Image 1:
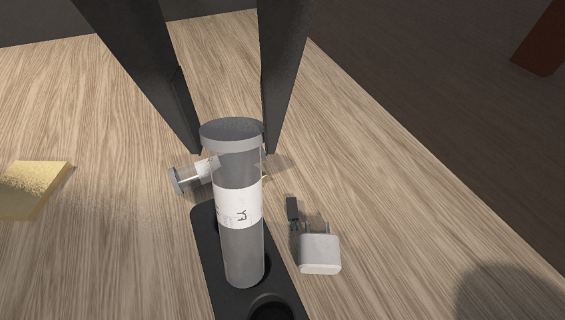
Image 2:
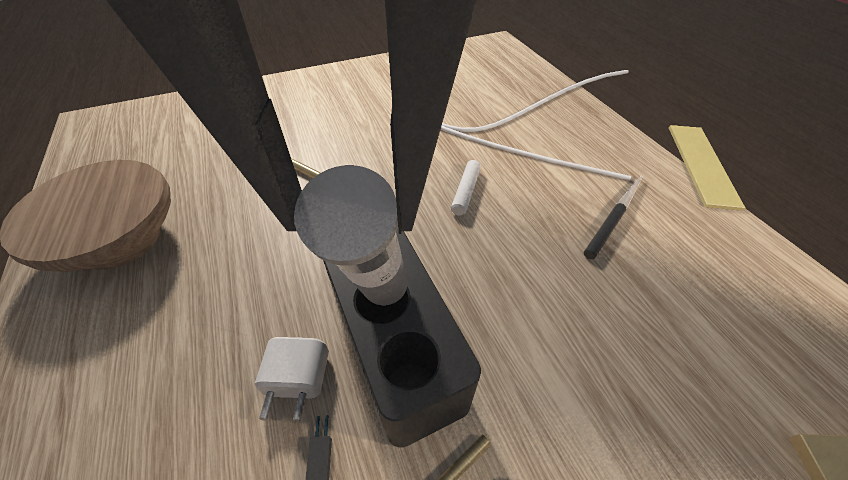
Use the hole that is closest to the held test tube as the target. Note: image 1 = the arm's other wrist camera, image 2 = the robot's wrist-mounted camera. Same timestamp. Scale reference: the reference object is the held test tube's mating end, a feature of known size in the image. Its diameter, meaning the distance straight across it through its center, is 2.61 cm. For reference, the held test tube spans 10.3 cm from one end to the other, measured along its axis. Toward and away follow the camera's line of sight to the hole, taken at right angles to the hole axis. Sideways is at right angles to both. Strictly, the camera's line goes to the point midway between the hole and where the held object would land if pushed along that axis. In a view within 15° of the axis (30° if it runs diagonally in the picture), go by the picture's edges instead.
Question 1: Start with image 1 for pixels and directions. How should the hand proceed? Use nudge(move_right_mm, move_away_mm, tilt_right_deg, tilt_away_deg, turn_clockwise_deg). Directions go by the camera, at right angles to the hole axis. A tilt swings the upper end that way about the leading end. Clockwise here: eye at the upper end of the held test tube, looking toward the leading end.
nudge(4.2, 5.6, -9, -19, 0)
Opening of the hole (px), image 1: (249, 263)
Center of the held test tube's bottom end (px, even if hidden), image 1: (245, 271)
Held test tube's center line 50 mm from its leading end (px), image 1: (240, 214)
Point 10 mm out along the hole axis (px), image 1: (247, 258)
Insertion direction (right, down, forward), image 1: [0.00, 0.64, 0.77]
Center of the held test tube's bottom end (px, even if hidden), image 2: (384, 282)
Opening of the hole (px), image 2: (381, 298)
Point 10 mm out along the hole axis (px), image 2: (380, 288)
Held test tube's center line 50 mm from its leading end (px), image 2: (371, 258)
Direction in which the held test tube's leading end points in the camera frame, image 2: [0.02, 0.32, 0.95]
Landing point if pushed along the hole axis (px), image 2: (385, 287)
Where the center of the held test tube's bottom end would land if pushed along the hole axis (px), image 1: (246, 273)
